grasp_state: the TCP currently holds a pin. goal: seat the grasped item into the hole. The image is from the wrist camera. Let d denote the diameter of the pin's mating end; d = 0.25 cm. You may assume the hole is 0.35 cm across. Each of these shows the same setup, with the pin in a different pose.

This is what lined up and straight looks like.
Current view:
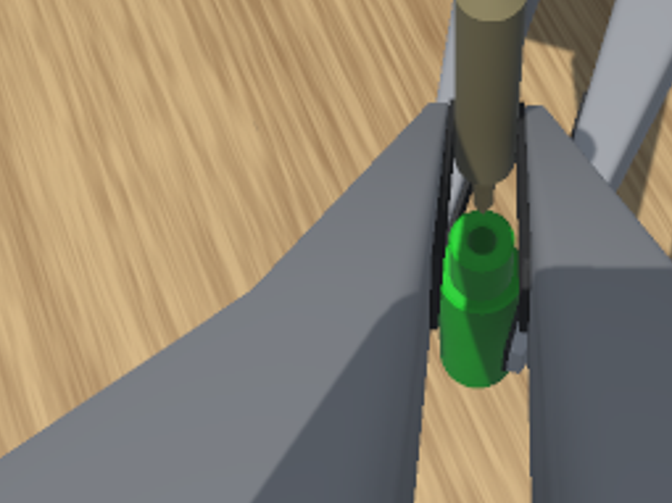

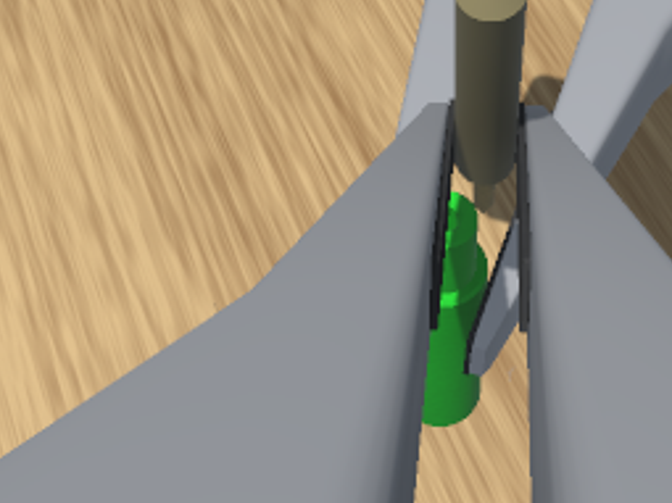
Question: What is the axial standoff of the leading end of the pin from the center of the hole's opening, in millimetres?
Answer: 1.2

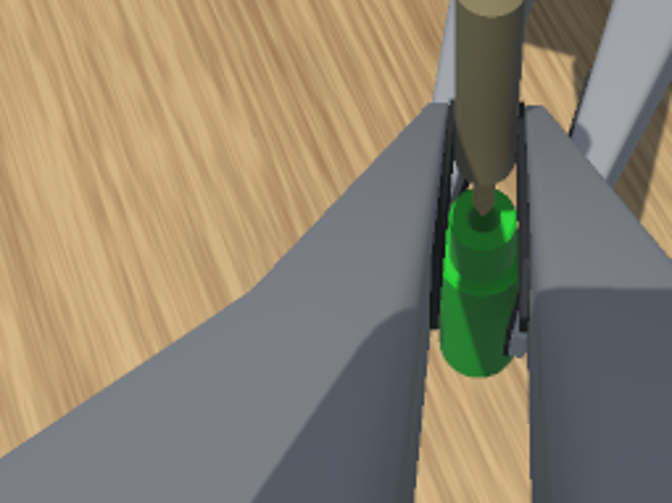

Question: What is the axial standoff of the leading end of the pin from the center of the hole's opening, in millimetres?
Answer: 0.8

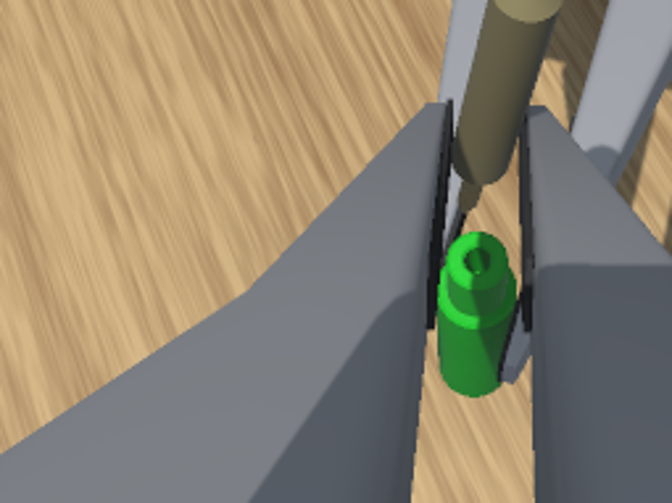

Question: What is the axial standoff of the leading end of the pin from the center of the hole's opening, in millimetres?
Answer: 22.2
